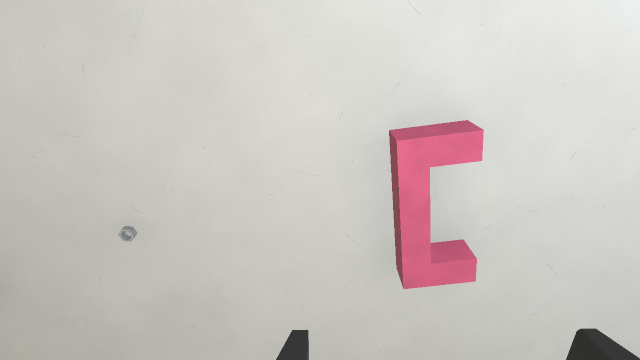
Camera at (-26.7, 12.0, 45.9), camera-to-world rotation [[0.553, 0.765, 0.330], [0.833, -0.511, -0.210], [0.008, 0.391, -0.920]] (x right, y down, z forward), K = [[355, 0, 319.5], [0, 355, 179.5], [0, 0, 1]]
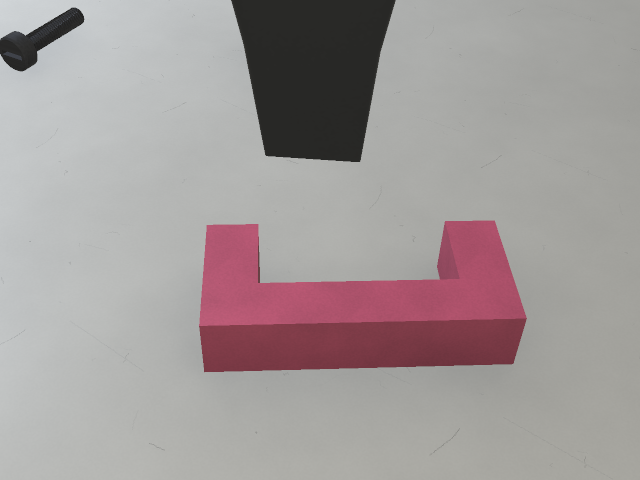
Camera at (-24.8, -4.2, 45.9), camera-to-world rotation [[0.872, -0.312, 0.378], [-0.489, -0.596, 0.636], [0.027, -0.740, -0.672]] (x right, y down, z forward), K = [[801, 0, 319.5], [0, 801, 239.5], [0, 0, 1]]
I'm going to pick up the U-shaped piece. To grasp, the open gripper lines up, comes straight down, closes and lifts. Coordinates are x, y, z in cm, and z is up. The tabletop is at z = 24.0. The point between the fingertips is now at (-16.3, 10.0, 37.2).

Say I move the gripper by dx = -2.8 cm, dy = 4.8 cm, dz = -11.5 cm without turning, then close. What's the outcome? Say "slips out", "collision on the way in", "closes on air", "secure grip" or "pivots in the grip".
slips out

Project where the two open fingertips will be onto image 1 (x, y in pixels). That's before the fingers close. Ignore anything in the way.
(355, 119) and (507, 119)
